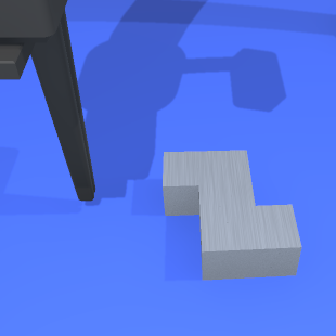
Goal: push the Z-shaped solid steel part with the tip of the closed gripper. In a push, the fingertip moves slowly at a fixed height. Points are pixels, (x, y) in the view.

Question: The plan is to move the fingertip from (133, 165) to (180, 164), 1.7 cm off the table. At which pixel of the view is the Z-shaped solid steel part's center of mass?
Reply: (226, 210)

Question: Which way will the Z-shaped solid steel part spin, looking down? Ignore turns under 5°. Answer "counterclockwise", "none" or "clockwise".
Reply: clockwise
